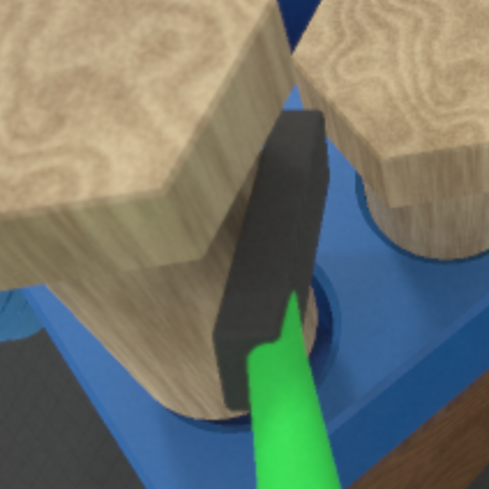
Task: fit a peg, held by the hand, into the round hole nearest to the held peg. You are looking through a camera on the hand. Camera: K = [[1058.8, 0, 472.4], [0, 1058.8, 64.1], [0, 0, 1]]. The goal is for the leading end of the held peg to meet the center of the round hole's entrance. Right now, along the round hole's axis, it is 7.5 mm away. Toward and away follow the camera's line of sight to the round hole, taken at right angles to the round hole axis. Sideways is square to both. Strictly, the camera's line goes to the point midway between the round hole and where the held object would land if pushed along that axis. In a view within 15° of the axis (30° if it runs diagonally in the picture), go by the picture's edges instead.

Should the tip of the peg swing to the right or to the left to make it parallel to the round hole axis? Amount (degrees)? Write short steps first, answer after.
Tip at [223, 324]
50 mm back along its center line: [140, 188]
If it were straight, that would be at [138, 188]
The difference has a component of 1.2 px to the right
At about 8.81 px/mm, that's 1.2 / 8.81 = 0.1 mm
Its tail end leans asin(0.1 / 50) = 0° that way
So: 0 degrees

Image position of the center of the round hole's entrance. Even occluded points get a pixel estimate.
[241, 330]

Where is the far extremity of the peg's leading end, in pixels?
[180, 253]

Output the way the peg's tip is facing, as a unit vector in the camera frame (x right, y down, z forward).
[0.00, 0.53, 0.85]

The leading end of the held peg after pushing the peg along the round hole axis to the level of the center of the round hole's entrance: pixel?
[233, 339]

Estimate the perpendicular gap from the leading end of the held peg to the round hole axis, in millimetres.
1.9
